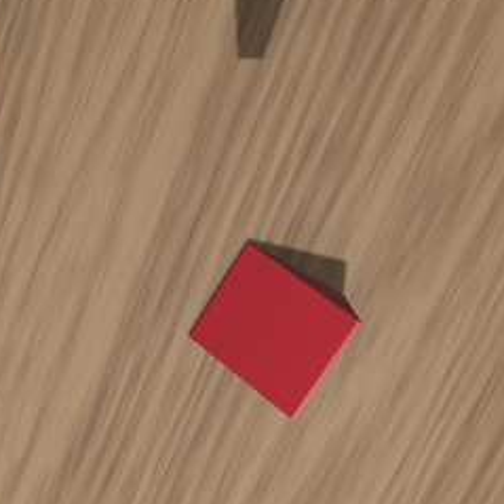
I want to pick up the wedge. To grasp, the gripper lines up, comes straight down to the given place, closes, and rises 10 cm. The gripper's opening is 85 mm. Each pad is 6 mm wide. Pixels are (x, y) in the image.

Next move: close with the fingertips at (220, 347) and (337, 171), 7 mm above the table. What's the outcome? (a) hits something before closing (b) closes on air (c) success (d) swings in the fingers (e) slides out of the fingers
a
